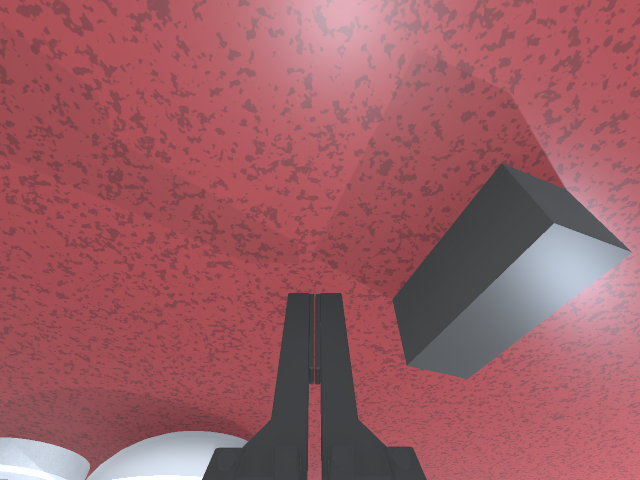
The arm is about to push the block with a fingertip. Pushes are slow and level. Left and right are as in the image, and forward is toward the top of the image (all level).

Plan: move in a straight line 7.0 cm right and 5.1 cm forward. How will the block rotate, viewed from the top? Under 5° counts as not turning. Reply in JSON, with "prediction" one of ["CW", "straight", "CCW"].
{"prediction": "CW"}

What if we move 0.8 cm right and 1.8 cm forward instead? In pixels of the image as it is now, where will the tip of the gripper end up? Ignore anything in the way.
(336, 269)

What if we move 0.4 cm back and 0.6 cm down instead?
(315, 297)

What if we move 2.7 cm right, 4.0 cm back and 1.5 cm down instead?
(369, 331)

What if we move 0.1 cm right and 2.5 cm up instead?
(316, 359)
